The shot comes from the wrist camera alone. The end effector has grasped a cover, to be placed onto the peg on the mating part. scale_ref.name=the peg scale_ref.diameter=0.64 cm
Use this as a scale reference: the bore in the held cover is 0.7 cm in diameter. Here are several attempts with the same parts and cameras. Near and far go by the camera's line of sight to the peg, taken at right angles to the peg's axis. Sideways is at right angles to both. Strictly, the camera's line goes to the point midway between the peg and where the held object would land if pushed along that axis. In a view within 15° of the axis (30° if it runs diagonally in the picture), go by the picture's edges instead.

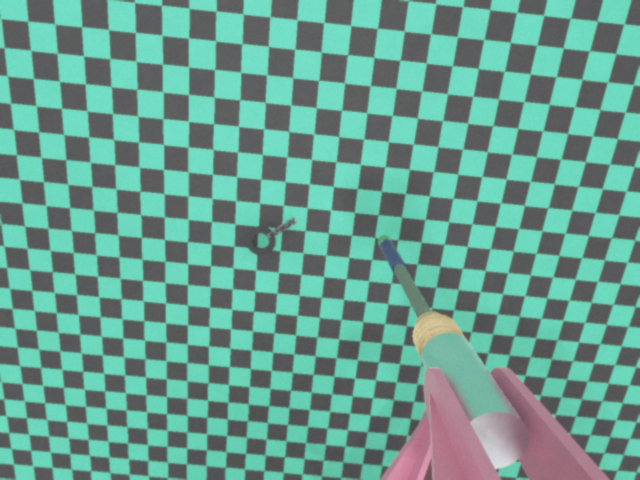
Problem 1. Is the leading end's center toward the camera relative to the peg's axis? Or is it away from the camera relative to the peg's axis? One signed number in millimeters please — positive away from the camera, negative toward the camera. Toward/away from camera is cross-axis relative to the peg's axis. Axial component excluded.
0.0
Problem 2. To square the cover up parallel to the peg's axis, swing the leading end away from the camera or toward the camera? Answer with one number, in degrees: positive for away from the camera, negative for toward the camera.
0
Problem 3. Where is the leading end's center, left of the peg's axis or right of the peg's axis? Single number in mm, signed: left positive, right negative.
0.0
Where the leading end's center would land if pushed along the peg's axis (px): [424, 315]

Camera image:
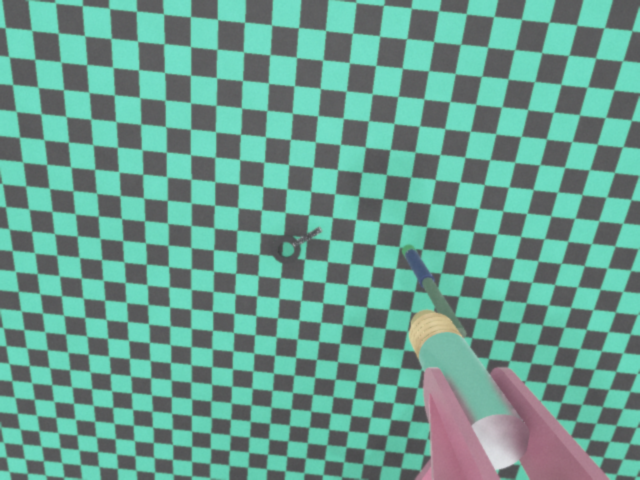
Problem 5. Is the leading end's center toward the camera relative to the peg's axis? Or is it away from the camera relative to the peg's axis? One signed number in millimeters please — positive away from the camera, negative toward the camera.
-17.5
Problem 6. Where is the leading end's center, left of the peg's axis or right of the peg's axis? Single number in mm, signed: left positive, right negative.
9.7
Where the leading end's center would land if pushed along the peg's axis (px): [421, 313]

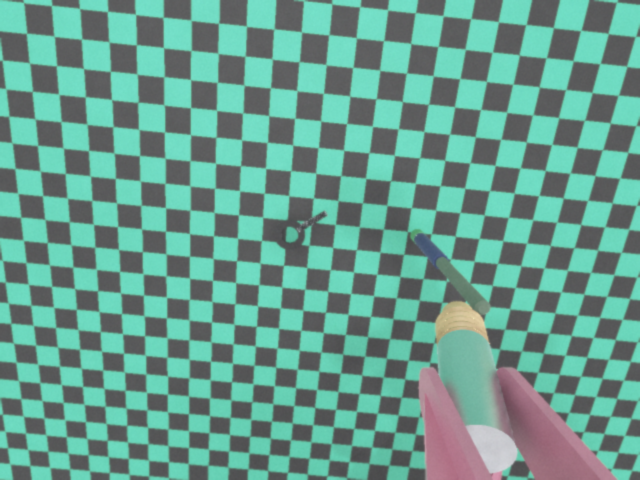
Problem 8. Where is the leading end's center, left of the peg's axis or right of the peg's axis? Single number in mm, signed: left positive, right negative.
9.1
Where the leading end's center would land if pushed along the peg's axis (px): [455, 311]

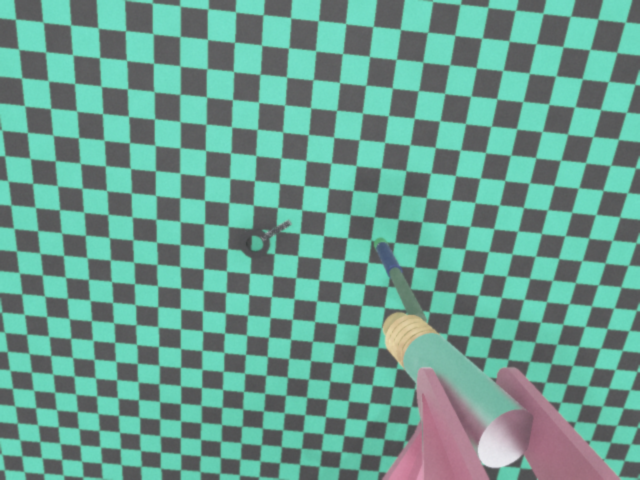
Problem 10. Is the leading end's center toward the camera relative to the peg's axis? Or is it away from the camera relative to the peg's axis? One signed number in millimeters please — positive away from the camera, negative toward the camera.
-4.8
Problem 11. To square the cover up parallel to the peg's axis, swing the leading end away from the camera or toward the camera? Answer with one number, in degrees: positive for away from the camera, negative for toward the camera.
8
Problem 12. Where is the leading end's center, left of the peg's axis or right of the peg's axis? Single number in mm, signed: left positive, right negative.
9.2
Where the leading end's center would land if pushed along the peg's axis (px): [394, 320]

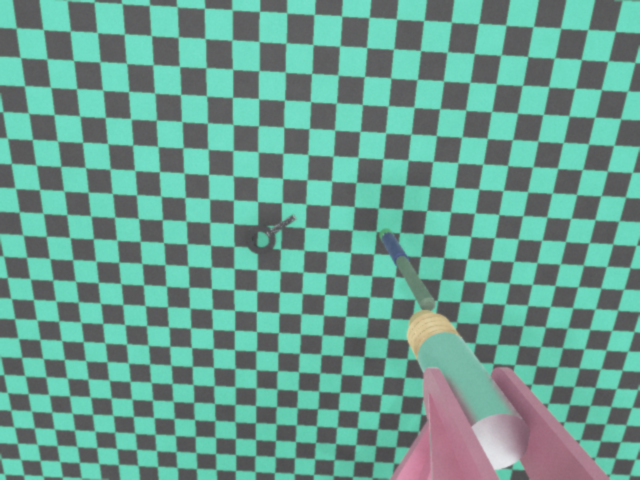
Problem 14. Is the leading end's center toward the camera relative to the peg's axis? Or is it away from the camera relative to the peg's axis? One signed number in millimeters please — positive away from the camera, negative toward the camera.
2.8
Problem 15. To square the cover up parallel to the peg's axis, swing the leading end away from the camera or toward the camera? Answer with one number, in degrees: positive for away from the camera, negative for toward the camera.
3
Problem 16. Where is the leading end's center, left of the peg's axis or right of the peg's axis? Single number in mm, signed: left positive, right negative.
5.2
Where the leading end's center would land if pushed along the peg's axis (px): [420, 317]

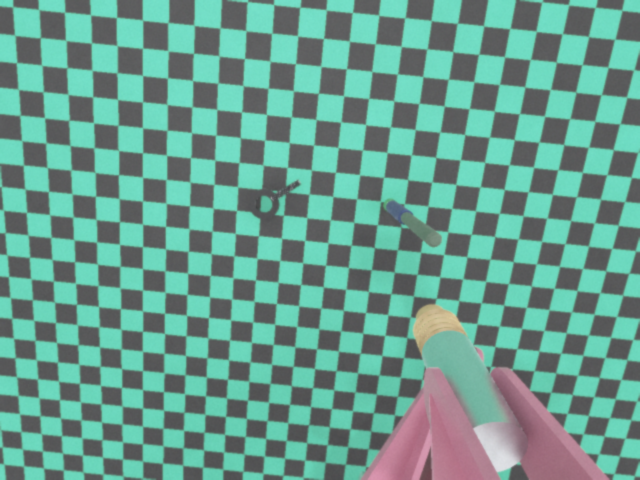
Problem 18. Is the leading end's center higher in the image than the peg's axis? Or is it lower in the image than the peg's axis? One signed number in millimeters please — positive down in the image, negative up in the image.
29.7
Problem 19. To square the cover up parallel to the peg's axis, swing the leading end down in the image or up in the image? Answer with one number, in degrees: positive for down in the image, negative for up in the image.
9
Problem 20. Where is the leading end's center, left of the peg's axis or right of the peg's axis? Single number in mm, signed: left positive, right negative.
1.8
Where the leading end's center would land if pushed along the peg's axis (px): [425, 309]

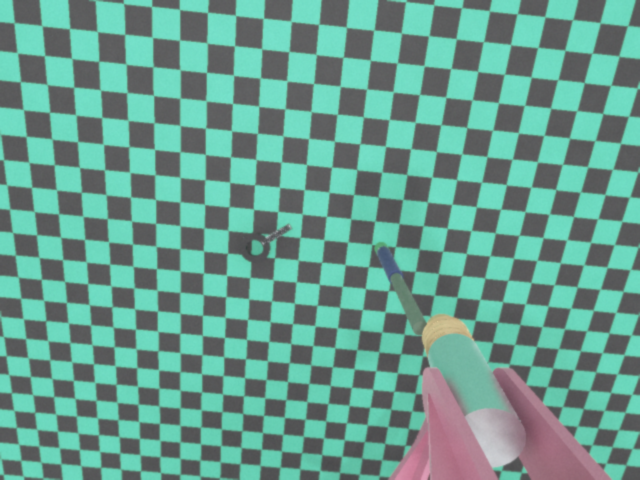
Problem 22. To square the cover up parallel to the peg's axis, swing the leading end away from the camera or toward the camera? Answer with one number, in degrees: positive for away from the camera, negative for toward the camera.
-4
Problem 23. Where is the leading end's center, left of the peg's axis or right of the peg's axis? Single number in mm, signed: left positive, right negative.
-7.4
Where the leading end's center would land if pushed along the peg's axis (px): [440, 326]

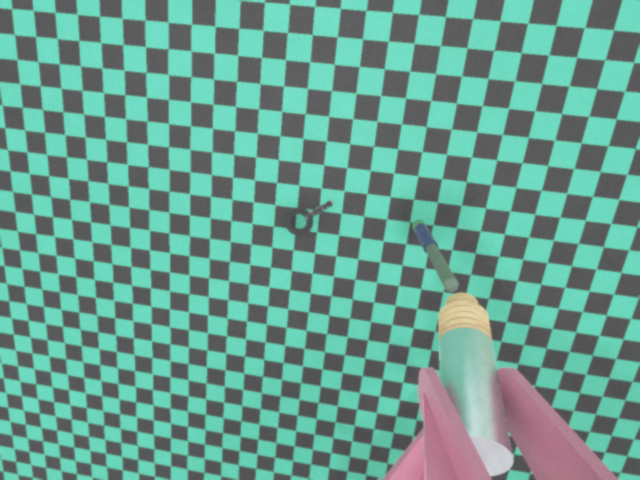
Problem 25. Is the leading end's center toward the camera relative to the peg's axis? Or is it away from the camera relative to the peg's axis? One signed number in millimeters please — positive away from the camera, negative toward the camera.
0.1
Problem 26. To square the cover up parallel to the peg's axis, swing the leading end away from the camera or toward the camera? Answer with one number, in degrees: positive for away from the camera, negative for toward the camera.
10
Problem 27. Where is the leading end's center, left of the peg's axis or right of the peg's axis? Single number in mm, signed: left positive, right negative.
0.0
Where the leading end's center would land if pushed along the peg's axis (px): [451, 286]
